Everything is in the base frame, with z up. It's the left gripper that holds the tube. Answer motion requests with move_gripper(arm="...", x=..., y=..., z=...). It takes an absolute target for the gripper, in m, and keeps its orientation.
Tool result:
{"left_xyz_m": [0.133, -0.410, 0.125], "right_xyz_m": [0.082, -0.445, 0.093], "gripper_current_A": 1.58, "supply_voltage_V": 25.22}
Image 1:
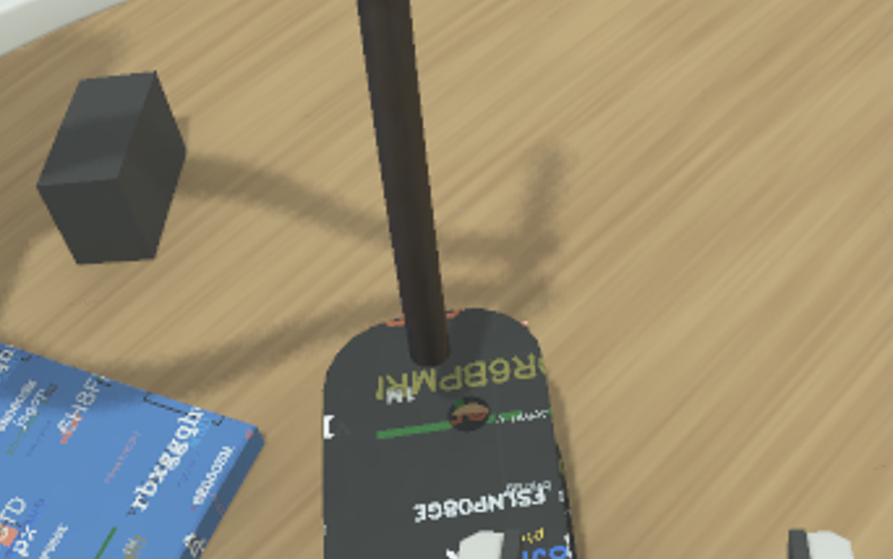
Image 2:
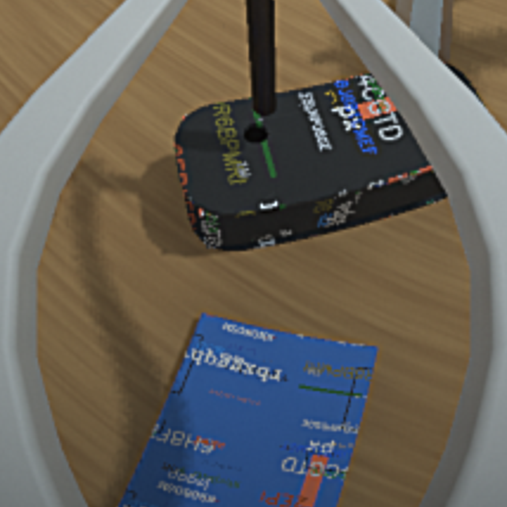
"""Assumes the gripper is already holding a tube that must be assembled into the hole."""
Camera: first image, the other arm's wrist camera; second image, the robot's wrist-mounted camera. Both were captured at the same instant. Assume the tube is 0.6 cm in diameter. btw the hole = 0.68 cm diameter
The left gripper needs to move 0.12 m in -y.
move_gripper(arm="left", x=0.133, y=-0.530, z=0.125)
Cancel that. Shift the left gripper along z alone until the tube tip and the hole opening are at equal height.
move_gripper(arm="left", x=0.133, y=-0.410, z=0.106)
